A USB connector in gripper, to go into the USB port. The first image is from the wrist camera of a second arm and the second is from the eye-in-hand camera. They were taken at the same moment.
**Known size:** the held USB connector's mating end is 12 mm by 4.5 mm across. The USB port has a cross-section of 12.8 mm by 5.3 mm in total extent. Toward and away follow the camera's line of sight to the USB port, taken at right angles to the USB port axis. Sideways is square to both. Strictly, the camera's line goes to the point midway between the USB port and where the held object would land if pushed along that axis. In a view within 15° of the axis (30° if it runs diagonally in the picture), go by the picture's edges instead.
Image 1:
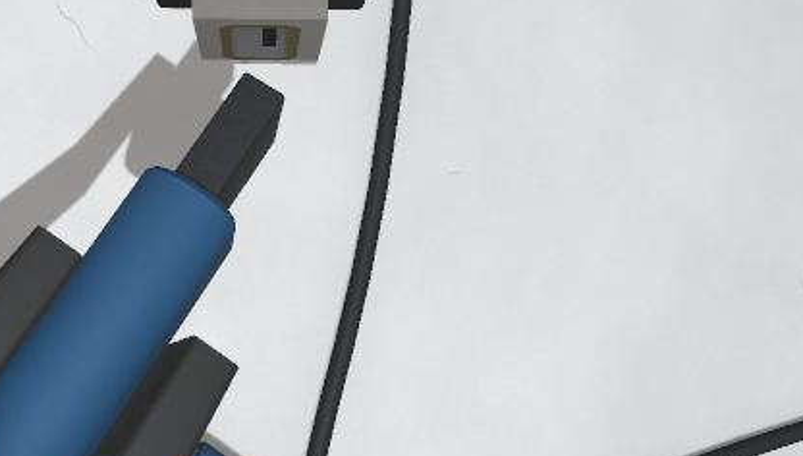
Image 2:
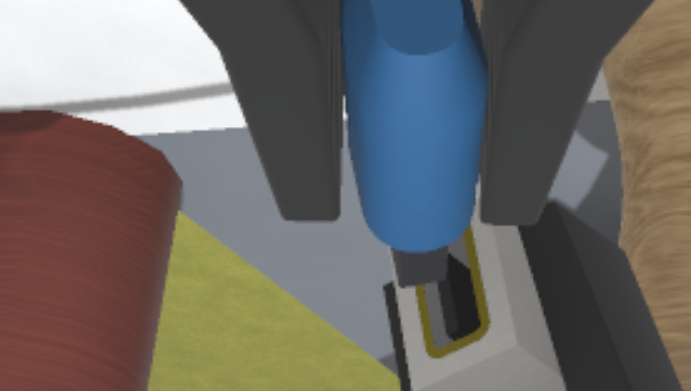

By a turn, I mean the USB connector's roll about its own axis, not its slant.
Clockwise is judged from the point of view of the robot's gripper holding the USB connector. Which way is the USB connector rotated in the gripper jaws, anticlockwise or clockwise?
anticlockwise
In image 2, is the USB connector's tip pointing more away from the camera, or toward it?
away
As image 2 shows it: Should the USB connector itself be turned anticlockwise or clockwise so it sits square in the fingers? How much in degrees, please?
13° clockwise
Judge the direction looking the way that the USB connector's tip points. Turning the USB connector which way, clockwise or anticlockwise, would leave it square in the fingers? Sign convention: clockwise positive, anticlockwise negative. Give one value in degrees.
13
